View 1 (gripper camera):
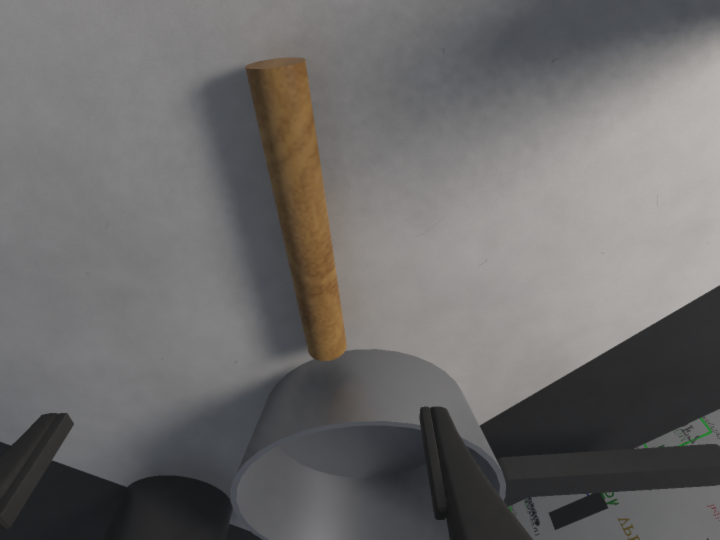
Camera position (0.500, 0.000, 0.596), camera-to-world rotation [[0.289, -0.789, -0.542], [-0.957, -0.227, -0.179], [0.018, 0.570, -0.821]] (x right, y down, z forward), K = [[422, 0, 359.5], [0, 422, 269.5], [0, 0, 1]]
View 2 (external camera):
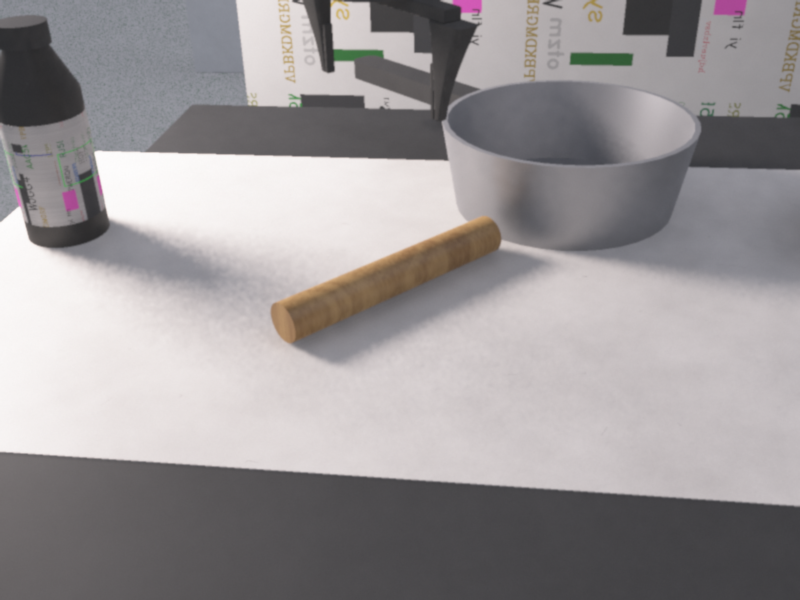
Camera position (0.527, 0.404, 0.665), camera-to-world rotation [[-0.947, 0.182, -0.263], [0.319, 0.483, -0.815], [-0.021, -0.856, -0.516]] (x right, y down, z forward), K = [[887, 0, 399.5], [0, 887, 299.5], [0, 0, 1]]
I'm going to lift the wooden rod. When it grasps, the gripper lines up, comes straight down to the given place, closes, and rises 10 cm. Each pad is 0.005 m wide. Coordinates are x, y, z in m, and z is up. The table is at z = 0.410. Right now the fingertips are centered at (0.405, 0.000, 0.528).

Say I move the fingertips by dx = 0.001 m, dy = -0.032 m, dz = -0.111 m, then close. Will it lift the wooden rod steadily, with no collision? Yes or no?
Yes

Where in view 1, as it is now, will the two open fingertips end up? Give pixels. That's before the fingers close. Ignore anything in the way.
(268, 228) and (450, 226)
